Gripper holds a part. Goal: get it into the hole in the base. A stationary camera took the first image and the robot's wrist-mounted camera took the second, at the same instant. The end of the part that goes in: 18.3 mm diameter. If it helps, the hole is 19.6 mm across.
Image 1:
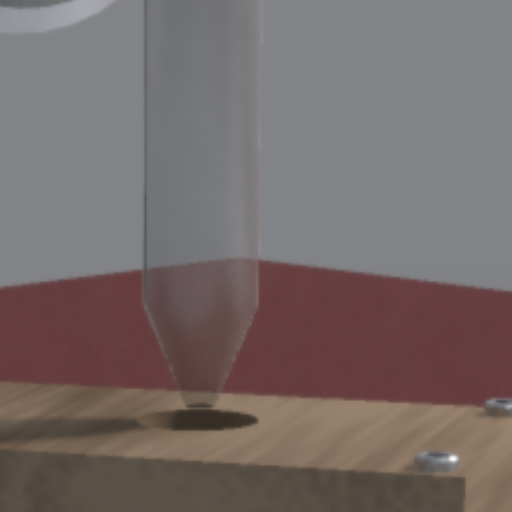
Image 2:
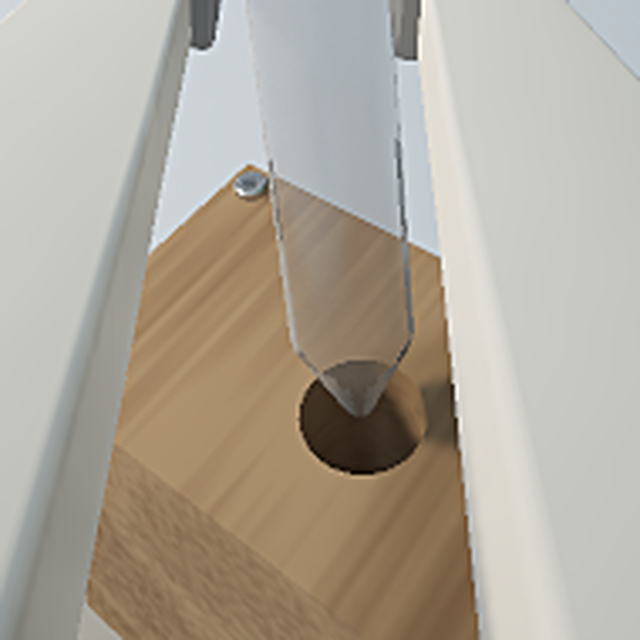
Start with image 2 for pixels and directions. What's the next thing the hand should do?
It's lined up and straight, so push it straight in.

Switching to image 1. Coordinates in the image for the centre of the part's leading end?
[200, 406]

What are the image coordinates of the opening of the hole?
[197, 420]

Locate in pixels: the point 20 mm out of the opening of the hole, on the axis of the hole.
[198, 296]

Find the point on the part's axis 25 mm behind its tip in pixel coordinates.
[201, 250]

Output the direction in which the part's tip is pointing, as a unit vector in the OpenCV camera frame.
[0.01, 0.97, 0.24]

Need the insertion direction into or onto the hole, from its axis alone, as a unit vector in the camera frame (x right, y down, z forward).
[0.01, 0.97, 0.24]

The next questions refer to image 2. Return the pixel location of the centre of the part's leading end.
[359, 402]

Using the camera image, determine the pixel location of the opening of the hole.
[362, 414]

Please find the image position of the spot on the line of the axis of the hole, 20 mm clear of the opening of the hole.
[353, 320]

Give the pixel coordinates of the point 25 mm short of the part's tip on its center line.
[347, 282]

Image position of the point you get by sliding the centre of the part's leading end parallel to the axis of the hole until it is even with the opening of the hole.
[360, 412]

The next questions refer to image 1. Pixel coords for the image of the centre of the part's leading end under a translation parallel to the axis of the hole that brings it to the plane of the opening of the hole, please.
[200, 420]

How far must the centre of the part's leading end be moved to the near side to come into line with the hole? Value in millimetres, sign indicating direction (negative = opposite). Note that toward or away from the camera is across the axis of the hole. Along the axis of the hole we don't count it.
-0.2
